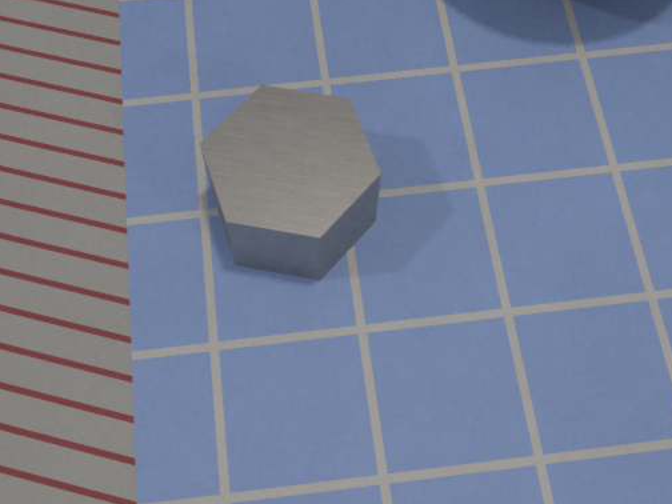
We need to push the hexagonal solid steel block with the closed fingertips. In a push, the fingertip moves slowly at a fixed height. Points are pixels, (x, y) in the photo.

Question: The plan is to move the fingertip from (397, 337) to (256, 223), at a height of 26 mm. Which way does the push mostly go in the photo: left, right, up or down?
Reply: left

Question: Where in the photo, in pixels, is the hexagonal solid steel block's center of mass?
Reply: (291, 183)

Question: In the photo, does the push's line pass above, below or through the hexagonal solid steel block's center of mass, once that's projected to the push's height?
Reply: Below it

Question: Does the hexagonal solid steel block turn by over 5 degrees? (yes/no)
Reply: yes
